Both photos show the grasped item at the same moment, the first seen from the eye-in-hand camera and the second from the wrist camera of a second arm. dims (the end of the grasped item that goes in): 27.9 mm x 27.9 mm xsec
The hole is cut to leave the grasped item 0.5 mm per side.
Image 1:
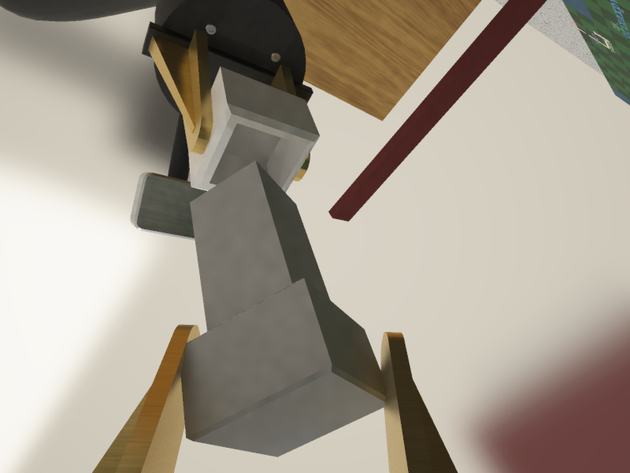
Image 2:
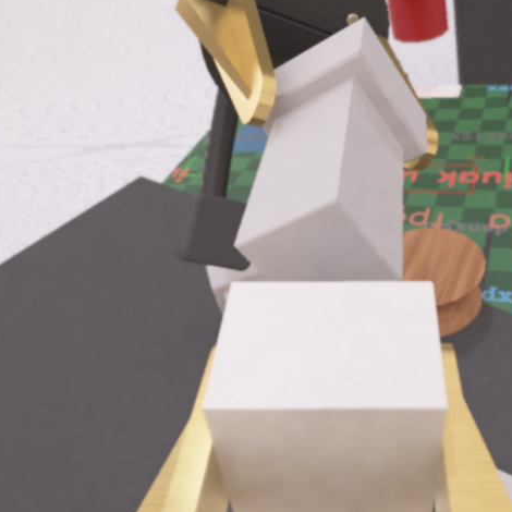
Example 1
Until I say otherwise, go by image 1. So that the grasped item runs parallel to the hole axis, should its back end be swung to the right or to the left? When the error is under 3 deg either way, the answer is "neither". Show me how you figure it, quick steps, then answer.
Leading end at (245, 202)
50 mm back along its center line: (274, 318)
If it were straight, that would be at (266, 317)
The difference has a component of 7.1 px to the right
At about 3.43 px/mm, that's 7.1 / 3.43 = 2.1 mm
Its back end leans asin(2.1 / 50) = 2° that way, so its leading end points to the left
Answer: neither
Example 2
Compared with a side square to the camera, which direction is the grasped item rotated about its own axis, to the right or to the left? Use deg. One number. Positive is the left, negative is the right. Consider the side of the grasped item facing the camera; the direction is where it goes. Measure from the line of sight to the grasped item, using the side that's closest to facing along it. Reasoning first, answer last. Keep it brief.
Across its leading end, its midline runs from (216, 220) to (275, 183)
Square to the camera, that would run from (208, 211) to (280, 194)
So it's rolled about 25° to the left
Answer: 25
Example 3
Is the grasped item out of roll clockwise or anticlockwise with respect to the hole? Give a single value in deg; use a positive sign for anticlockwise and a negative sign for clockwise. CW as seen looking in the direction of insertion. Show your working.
Across its leading end, its midline runs from (216, 220) to (275, 183)
Matched to the hole, that would run from (231, 227) to (260, 175)
So it's rolled about 32° clockwise
Answer: -32
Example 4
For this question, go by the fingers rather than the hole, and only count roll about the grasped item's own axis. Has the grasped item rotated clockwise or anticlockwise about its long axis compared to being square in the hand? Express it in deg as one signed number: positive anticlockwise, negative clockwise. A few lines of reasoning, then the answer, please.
Across its leading end, its midline runs from (216, 220) to (275, 183)
Square in the fingers, that would run from (208, 209) to (281, 196)
So it's rolled about 30° anticlockwise
Answer: 30
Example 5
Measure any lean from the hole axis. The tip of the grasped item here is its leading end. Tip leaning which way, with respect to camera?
Toward the camera.
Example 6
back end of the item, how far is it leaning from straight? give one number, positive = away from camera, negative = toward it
+2°
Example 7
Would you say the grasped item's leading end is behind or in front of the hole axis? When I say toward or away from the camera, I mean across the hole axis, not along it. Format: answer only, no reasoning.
behind
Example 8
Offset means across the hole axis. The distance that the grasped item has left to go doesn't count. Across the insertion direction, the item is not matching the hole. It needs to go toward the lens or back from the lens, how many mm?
Toward the lens, 2.4 mm.
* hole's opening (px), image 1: (257, 164)
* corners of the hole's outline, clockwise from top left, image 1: (237, 123), (307, 146), (275, 199), (209, 183)
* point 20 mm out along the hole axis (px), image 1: (265, 199)
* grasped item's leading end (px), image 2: (319, 264)
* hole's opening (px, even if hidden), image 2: (339, 340)
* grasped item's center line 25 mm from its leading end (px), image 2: (329, 197)
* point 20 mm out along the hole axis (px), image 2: (342, 274)
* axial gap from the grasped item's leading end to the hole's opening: 17.1 mm
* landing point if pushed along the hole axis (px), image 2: (314, 322)
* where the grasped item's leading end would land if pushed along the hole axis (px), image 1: (239, 173)
